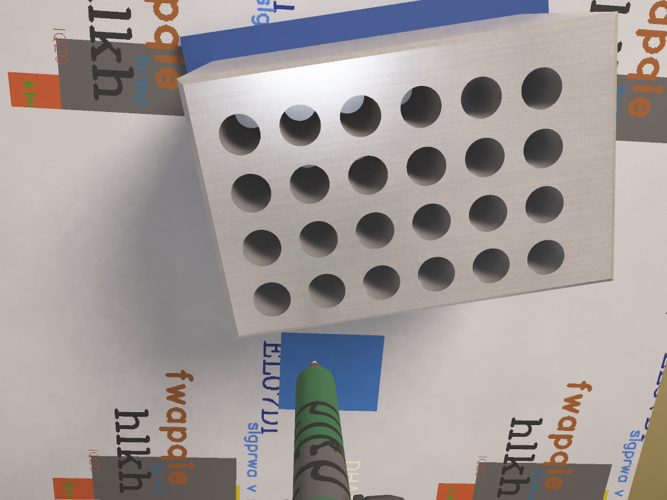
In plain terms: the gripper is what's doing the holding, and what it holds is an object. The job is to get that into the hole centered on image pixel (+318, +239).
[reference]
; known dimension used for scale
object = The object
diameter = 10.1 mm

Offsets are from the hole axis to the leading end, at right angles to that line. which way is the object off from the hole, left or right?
left
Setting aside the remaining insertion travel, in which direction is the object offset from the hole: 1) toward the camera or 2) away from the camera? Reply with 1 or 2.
2
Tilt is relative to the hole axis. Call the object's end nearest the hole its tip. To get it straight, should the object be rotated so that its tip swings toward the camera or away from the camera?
Toward the camera
